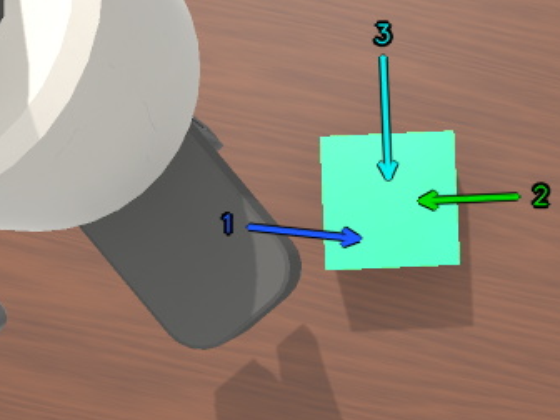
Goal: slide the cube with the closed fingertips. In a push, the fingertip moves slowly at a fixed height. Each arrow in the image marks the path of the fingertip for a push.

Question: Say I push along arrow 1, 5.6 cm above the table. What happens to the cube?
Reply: It slides, and turns counterclockwise by about 20° (seen from above).
